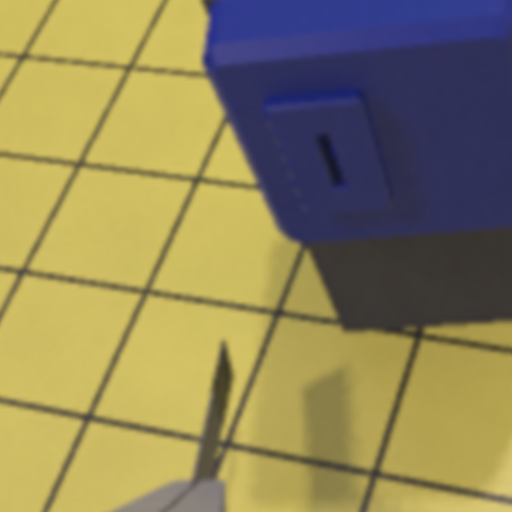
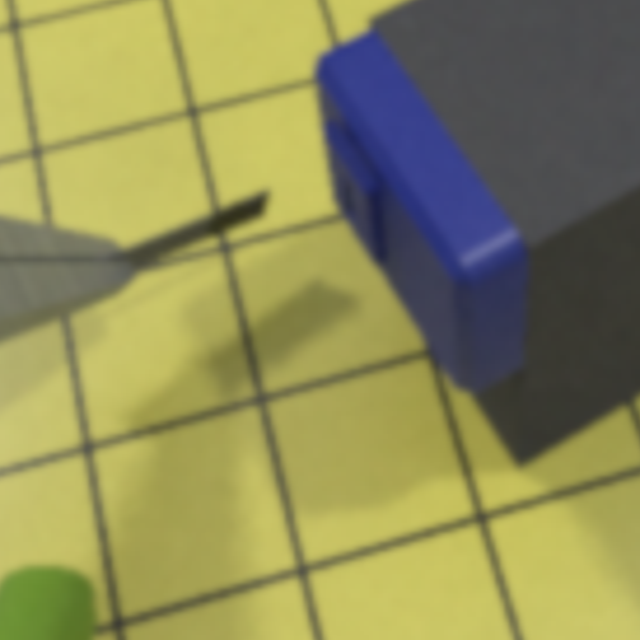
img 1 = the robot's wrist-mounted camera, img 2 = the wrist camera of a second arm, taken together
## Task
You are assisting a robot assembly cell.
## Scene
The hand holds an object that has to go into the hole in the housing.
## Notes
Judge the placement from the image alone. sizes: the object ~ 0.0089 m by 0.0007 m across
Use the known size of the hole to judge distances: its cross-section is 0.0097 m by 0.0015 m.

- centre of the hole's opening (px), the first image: [331, 163]
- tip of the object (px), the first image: [228, 358]
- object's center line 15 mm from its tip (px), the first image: [211, 434]
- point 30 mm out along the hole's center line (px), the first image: [315, 375]
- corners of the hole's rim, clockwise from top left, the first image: [315, 136], [327, 135], [345, 187], [334, 188]
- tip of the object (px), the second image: [266, 202]
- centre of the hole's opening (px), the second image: [347, 198]
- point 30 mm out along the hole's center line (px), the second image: [132, 312]
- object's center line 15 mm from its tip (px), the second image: [177, 239]
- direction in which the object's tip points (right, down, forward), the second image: [0.86, -0.33, 0.40]
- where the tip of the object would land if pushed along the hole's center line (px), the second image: [283, 193]
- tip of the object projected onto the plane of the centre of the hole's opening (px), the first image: [230, 343]
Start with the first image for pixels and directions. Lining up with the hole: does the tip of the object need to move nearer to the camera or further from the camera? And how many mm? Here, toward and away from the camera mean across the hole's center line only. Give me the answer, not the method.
46.3 mm nearer
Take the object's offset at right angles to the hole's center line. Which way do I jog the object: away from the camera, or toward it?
toward
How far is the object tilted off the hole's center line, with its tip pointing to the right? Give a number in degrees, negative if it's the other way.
4
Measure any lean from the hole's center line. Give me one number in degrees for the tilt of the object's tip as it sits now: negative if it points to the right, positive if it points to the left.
-4°
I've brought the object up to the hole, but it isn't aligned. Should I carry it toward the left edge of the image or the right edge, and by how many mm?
The right edge, 11.3 mm
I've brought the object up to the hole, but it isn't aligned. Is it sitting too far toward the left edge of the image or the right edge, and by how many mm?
The left edge, 11.3 mm
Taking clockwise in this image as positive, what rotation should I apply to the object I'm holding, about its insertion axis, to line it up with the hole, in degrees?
-8°
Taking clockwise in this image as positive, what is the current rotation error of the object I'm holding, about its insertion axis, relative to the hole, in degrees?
+8°
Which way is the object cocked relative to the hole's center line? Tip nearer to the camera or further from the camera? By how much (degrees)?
9 degrees further
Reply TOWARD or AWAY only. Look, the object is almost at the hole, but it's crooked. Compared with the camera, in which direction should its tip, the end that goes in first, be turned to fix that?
TOWARD
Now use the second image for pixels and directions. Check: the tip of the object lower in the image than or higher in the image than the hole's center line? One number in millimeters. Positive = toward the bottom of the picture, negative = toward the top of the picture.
-4.7
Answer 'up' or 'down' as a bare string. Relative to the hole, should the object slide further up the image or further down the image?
down
